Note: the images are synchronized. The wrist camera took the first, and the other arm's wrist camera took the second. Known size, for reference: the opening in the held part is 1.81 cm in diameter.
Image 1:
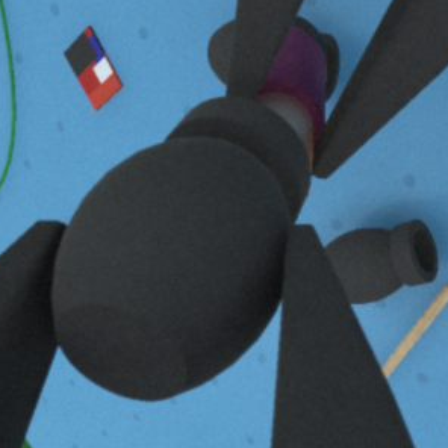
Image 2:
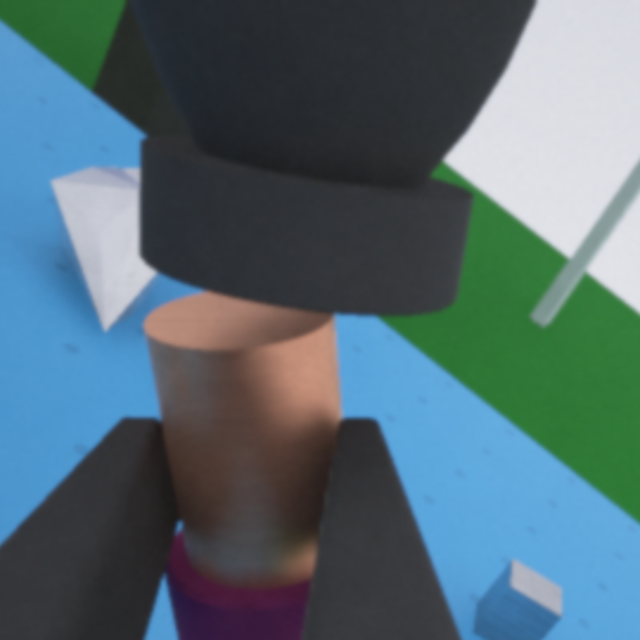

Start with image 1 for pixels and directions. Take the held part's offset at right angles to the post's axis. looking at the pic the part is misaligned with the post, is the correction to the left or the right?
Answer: to the right

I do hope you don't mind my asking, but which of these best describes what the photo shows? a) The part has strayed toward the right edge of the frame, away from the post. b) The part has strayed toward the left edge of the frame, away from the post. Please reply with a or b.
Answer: b

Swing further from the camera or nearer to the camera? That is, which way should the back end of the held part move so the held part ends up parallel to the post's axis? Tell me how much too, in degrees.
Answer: Nearer, 3.6 degrees

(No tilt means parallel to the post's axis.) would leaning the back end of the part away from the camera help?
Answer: no

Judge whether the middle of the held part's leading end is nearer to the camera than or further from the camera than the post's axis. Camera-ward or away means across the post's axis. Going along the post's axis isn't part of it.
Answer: Nearer

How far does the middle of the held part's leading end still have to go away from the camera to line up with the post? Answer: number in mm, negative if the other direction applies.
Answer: +4.9

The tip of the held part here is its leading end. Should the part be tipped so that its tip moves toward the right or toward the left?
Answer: Its tip should move toward the left.

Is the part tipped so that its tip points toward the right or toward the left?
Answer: Its tip points toward the right.
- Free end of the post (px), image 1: (268, 182)
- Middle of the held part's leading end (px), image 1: (243, 165)
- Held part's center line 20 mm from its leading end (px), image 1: (204, 225)
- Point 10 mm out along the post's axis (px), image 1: (264, 209)
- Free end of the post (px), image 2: (240, 315)
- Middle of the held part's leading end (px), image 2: (302, 274)
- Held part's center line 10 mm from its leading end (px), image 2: (314, 145)
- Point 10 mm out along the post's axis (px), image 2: (224, 198)
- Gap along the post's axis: 4.5 mm
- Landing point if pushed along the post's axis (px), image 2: (307, 327)
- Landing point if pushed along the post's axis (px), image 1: (245, 153)

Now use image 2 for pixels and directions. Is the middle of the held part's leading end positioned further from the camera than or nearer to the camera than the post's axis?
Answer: Nearer

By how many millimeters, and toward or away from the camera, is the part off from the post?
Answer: 4.5 mm toward the camera.
